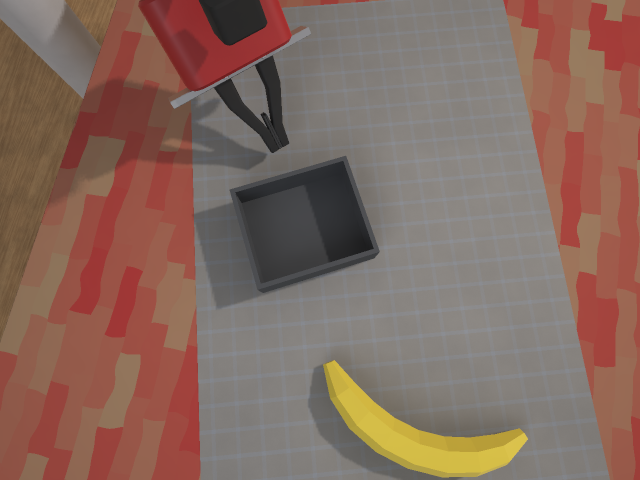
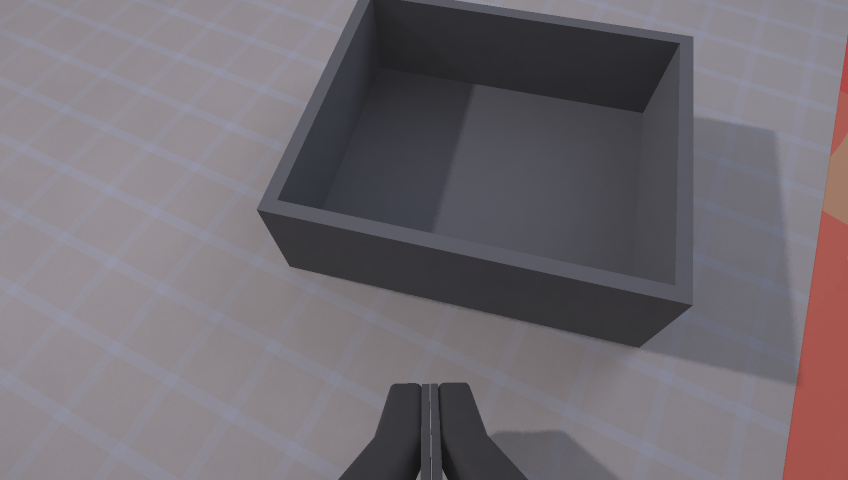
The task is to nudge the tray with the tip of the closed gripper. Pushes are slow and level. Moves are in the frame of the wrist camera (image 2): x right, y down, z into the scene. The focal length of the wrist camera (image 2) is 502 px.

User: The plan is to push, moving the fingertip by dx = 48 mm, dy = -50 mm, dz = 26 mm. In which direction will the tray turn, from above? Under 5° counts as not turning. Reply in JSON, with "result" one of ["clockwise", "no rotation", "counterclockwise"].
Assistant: {"result": "counterclockwise"}
